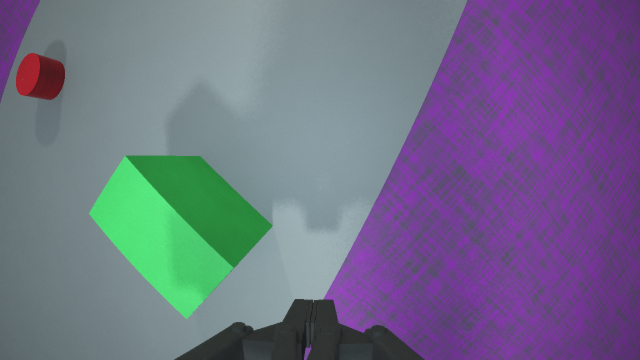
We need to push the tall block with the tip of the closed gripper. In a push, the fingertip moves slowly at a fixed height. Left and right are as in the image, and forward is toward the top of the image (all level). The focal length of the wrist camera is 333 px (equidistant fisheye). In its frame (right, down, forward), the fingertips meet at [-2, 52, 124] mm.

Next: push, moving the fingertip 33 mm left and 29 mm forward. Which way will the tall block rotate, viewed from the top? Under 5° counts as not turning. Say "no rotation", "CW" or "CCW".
CCW

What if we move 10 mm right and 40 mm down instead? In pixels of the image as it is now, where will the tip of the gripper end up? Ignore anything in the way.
[339, 276]

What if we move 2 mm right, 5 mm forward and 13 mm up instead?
[317, 313]
